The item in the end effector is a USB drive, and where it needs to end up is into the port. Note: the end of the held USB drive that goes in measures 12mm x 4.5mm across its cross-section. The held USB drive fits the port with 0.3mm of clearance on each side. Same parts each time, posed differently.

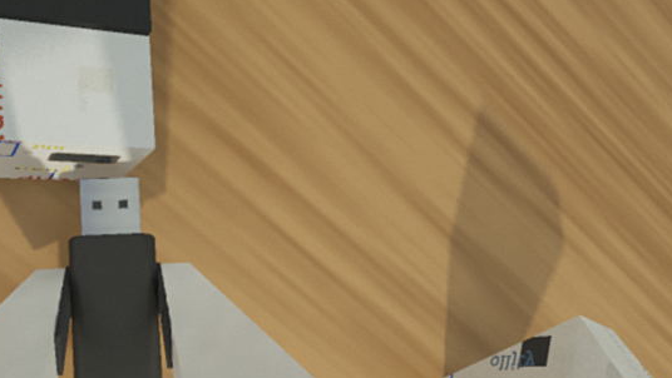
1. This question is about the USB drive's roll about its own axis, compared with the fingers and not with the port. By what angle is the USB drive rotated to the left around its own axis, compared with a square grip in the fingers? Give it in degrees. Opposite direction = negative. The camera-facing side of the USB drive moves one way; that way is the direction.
0

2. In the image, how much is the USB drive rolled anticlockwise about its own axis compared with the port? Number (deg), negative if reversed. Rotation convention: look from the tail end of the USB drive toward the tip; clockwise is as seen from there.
+17

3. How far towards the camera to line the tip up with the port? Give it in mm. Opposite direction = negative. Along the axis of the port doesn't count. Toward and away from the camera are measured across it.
+3

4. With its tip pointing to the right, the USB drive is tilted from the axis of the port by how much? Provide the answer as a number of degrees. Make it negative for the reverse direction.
0

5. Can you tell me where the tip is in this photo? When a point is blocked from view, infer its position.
(109, 180)

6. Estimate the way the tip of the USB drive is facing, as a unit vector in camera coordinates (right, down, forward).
[-0.06, -0.99, 0.12]

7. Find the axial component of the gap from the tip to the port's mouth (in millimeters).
4 mm

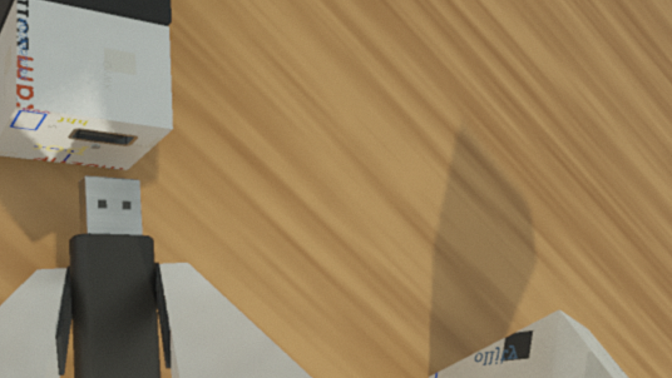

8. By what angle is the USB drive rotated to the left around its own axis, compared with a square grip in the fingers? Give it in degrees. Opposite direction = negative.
-23

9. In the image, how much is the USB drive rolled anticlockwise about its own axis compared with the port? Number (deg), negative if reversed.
-2

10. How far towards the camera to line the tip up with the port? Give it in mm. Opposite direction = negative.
-3

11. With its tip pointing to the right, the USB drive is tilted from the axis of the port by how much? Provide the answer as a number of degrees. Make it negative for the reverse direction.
-2

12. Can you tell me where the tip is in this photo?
(109, 180)

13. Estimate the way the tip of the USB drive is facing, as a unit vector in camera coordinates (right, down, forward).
[-0.06, -0.99, 0.12]

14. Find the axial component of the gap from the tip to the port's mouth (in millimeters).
10 mm

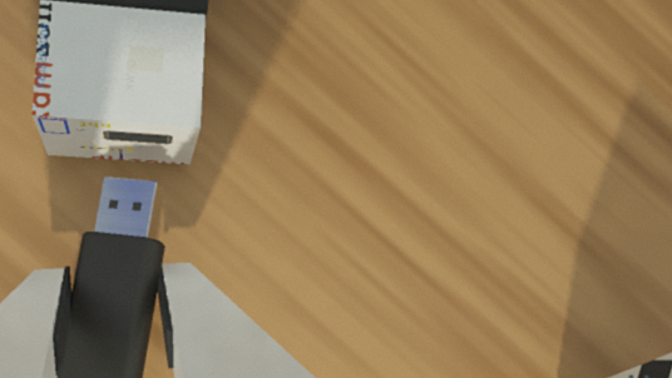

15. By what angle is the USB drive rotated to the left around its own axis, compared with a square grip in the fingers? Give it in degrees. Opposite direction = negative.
+23

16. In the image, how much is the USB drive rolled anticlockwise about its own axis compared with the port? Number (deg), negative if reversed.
+23

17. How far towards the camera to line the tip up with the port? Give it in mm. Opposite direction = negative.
+2

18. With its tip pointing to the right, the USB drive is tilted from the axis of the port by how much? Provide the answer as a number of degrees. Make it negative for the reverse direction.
+7

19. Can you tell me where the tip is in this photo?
(134, 181)

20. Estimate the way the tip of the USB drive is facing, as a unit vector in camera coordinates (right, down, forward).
[0.16, -0.98, 0.13]

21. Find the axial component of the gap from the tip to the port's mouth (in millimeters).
9 mm

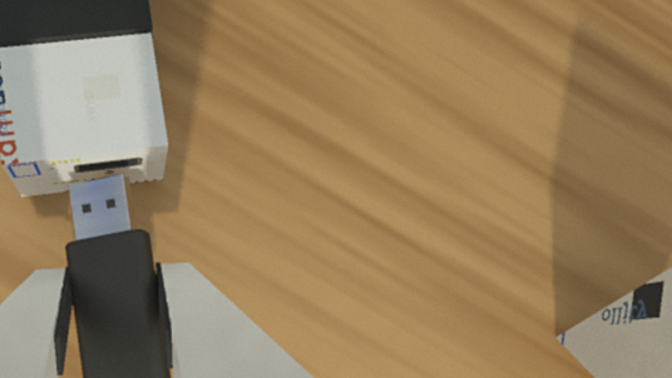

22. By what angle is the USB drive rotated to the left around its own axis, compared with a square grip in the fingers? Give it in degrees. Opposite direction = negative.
+19

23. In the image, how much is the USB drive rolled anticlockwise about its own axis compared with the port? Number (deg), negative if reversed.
+19

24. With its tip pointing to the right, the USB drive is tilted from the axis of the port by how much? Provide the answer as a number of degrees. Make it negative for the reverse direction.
0

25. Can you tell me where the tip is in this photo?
(98, 180)

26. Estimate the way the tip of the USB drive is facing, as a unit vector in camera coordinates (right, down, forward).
[-0.16, -0.98, 0.10]

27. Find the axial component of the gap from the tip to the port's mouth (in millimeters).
3 mm

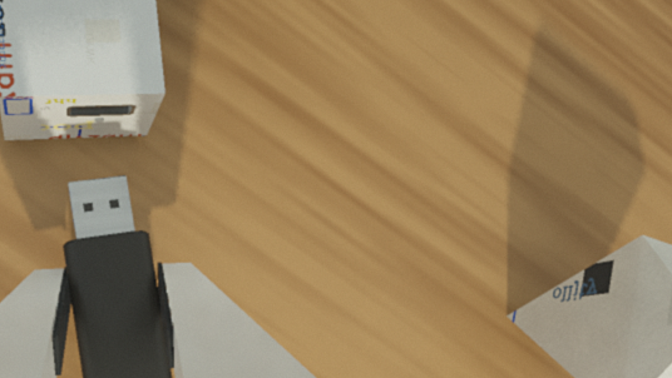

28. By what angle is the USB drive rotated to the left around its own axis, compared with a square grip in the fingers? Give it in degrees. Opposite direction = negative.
-3

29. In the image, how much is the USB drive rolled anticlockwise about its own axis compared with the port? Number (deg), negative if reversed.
+4

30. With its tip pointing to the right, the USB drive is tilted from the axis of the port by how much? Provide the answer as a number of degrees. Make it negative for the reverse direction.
-4

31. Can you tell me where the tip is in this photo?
(97, 181)

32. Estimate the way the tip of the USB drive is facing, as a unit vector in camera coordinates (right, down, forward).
[-0.17, -0.98, 0.09]

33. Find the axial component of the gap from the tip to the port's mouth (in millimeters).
15 mm

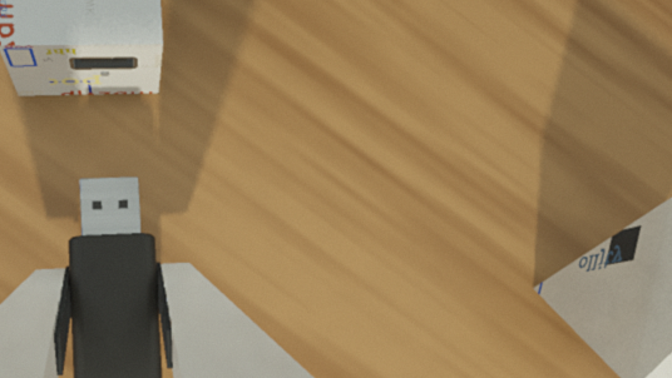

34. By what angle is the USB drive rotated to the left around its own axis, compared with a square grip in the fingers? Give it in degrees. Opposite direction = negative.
0

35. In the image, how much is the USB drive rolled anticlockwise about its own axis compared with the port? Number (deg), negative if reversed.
0

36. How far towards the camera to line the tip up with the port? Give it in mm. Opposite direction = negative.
0

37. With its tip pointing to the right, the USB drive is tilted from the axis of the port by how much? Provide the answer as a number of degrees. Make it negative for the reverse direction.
0

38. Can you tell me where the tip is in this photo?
(109, 180)

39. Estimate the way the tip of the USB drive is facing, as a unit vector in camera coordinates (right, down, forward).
[-0.06, -0.99, 0.12]

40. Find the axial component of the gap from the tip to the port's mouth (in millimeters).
25 mm

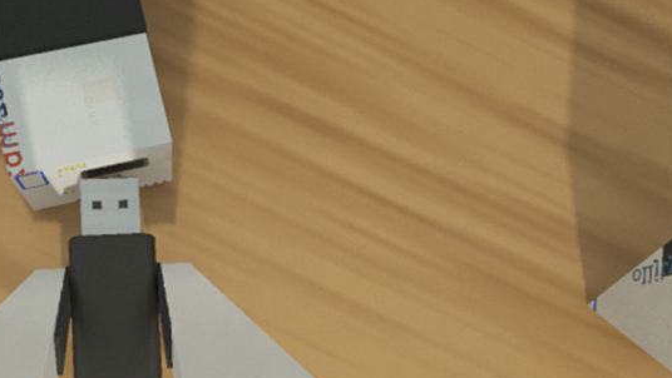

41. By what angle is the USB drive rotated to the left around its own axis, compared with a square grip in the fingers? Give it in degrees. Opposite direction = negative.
0

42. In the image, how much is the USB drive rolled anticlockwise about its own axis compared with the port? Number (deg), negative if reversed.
-3

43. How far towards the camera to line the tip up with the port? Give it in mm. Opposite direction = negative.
0

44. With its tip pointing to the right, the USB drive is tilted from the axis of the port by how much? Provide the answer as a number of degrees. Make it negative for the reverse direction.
+10

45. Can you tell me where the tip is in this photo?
(109, 180)

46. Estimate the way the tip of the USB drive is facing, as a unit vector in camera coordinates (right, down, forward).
[-0.06, -0.99, 0.12]

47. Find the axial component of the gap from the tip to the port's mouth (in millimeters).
2 mm

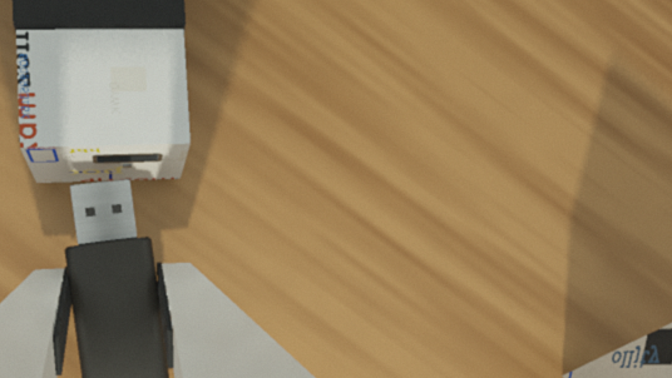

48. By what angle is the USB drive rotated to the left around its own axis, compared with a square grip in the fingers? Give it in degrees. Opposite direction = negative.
0

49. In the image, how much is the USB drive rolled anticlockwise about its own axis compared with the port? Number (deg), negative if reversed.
+1

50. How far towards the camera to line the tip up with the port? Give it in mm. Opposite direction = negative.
0

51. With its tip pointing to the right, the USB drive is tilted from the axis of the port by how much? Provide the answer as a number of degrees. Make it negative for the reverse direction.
-5

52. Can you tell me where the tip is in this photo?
(100, 182)

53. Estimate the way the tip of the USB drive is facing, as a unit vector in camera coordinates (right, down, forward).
[-0.12, -0.99, -0.06]

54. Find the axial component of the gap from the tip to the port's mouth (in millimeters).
5 mm
